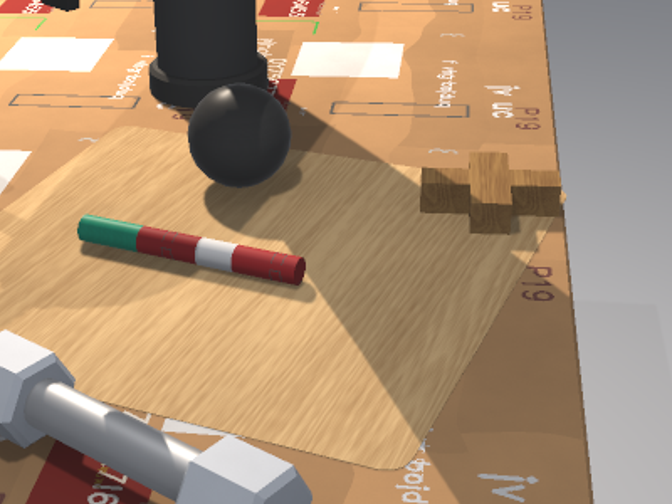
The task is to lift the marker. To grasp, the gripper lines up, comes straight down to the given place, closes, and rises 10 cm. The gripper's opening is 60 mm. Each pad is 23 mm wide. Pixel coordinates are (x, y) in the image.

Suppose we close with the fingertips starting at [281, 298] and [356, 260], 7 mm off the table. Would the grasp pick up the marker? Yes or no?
No
